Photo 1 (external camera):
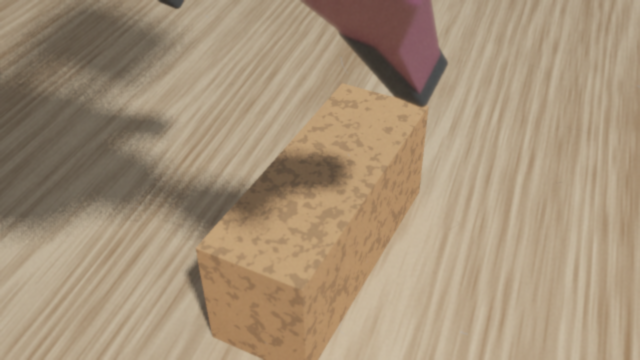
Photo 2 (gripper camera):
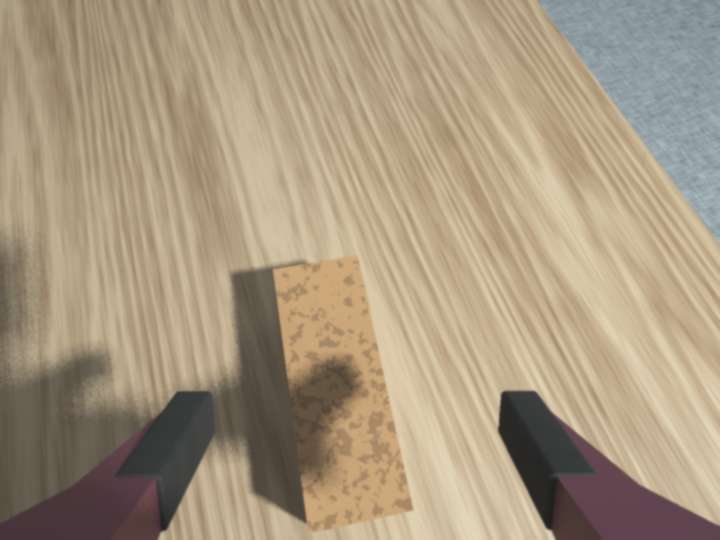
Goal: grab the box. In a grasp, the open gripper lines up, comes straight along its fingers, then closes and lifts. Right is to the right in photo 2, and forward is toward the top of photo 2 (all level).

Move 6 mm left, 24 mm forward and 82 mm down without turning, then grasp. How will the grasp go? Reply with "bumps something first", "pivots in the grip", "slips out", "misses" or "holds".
holds

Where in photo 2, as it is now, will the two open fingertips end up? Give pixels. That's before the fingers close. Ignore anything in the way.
[259, 389] and [425, 389]

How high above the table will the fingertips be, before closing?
25 mm

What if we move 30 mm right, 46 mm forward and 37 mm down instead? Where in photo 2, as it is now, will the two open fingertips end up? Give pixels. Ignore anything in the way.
[346, 295] and [542, 295]

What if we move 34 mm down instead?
[243, 434] and [469, 433]
